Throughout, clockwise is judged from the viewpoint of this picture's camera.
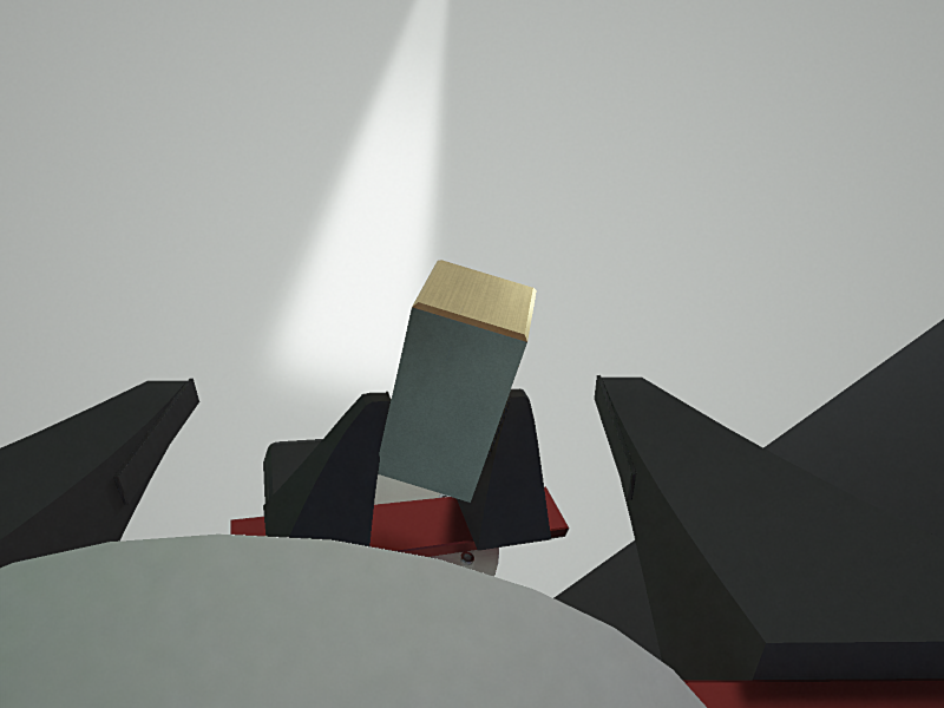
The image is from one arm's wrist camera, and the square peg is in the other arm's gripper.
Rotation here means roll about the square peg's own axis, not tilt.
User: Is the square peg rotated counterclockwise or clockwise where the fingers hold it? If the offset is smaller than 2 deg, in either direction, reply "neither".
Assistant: clockwise

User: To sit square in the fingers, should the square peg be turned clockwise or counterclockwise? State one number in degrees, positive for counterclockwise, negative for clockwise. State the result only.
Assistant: 30

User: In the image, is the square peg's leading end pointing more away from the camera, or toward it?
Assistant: toward
